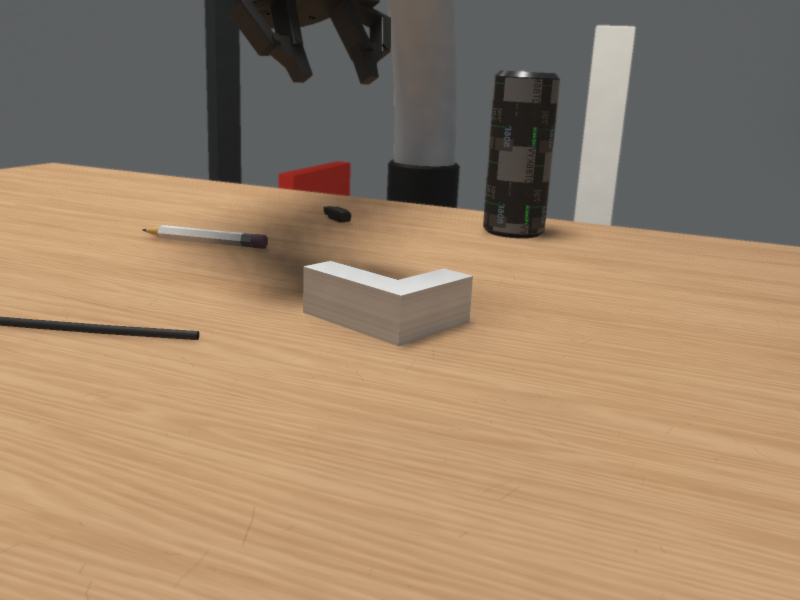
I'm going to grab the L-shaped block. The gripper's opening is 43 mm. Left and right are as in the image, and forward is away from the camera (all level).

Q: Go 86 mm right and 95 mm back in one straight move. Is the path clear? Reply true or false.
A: true
